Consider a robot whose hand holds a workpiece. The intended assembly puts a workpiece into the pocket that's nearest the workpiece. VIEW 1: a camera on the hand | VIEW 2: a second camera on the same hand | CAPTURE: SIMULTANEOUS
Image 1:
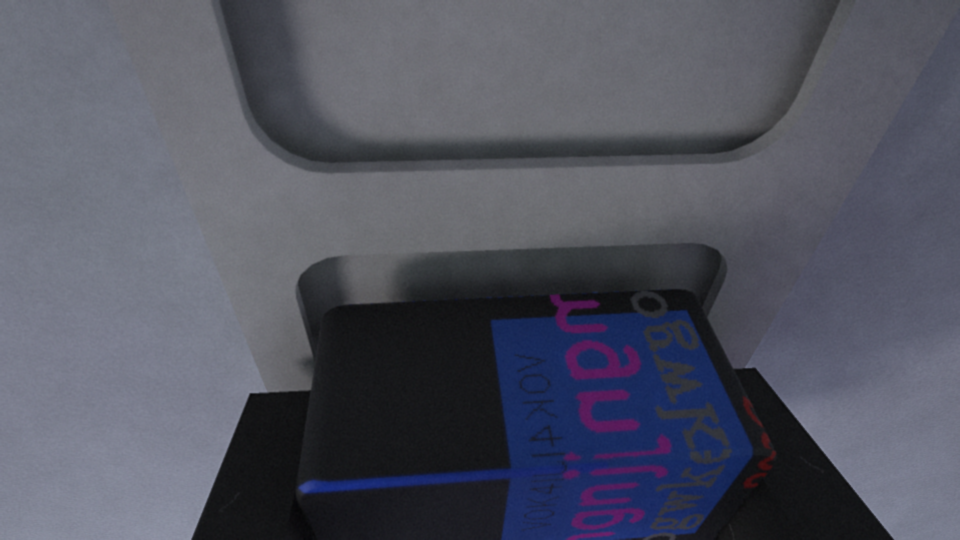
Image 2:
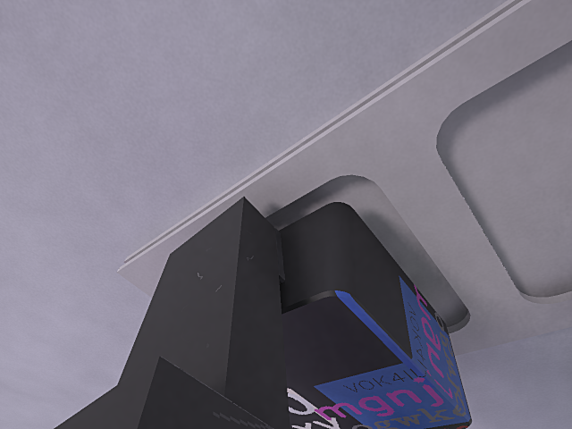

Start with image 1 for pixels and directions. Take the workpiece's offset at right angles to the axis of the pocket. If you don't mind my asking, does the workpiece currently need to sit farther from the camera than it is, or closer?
closer

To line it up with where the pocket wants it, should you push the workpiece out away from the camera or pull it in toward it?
Pull in

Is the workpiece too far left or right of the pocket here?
left

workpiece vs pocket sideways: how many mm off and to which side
0.9 mm, left
